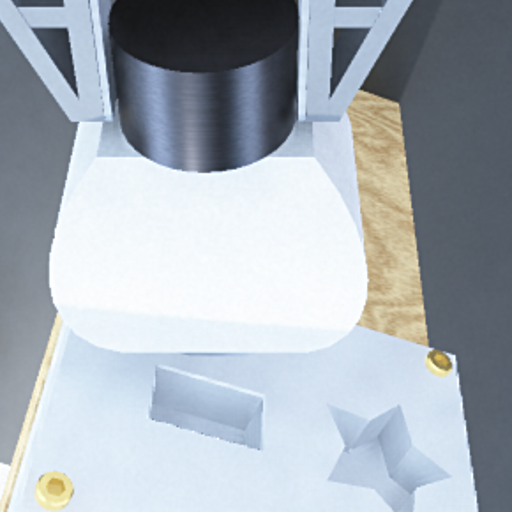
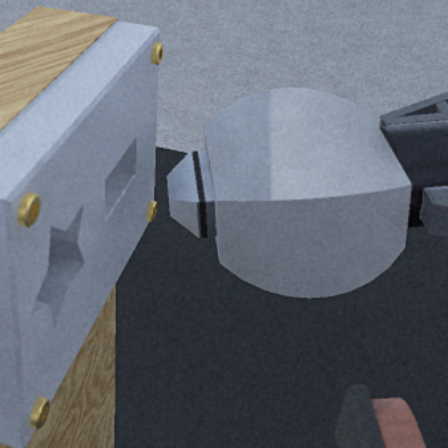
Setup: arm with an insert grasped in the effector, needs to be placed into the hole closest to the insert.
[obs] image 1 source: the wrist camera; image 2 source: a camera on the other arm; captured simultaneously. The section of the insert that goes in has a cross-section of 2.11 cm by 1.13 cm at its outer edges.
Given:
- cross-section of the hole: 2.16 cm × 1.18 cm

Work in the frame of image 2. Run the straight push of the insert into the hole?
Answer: Not yet. Swing the insert's back end 17° down in the image and 13° toward the camera, pivoting on its tip. Turn it 4° clockwise, as seen from its back end. Move the insert 2 mm up in the image and 5 mm toward the camera. Then push it straight in.
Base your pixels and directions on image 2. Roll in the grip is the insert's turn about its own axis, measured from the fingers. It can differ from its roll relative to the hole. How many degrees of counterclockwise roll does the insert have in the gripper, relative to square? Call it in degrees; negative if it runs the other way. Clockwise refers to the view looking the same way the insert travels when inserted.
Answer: 0
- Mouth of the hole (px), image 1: [209, 406]
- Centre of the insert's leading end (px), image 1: [218, 343]
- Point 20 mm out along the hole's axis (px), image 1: [245, 338]
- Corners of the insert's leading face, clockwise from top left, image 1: [192, 332], [245, 332], [244, 356], [191, 356]
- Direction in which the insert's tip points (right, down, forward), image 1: [0.00, 0.78, 0.62]
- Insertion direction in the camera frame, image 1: [-0.35, 0.78, 0.51]
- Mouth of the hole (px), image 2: [121, 177]
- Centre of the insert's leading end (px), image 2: [168, 195]
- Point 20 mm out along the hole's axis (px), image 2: [195, 194]
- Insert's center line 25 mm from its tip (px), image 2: [264, 187]
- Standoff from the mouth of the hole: 12 mm
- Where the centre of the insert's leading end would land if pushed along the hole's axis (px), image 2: [125, 185]
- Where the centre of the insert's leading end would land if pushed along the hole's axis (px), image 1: [197, 384]
